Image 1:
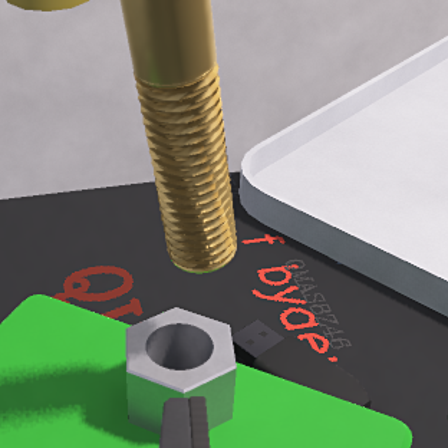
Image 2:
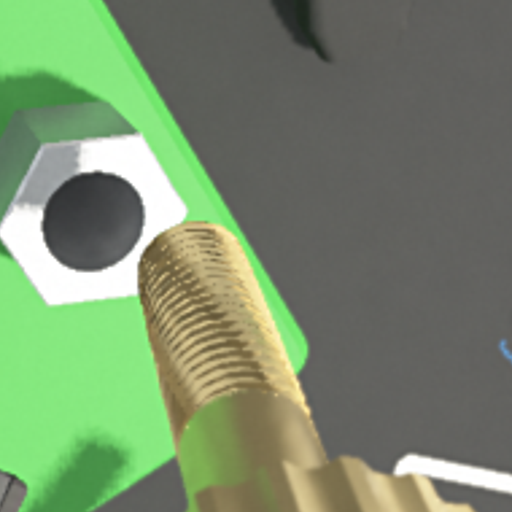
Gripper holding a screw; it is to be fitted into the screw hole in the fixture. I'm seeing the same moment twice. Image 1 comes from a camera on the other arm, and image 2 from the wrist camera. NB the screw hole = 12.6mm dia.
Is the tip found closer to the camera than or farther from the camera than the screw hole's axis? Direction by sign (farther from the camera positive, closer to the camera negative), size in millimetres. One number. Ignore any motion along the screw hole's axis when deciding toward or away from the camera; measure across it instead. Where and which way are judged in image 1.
3.8
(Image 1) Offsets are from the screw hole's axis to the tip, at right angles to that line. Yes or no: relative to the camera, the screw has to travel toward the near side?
Yes
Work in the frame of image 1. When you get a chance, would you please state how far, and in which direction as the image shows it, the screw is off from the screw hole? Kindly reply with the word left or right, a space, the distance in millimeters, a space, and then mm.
right 3.7 mm
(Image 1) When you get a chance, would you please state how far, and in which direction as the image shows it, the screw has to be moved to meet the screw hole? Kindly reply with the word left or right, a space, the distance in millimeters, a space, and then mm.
left 3.7 mm
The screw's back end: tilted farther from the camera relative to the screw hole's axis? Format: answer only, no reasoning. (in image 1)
no
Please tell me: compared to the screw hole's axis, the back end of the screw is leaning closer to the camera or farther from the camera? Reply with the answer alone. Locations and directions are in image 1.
closer
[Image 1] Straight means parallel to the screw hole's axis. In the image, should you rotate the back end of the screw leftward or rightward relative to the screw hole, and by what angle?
Rightward, 8°
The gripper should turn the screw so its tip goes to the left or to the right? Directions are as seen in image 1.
So the tip goes to the left.
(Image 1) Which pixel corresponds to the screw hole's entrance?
(179, 346)
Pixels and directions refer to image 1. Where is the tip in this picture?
(202, 250)
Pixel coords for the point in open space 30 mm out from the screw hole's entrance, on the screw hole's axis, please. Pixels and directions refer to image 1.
(181, 209)
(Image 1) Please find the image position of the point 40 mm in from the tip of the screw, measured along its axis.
(171, 39)
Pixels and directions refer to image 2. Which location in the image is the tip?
(190, 270)
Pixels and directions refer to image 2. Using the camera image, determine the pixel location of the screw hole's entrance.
(93, 222)
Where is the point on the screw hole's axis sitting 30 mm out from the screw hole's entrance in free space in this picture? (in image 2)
(175, 326)
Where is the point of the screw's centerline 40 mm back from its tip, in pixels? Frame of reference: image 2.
(254, 471)
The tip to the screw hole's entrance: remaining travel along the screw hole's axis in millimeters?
19.2 mm
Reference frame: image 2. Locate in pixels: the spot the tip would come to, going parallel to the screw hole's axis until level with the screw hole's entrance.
(136, 209)
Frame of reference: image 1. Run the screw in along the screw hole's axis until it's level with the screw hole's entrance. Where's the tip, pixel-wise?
(199, 332)
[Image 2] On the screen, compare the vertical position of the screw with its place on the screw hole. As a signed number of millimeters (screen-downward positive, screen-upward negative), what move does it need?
+1.2 mm
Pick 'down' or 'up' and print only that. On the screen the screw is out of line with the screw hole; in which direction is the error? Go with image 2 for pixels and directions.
up
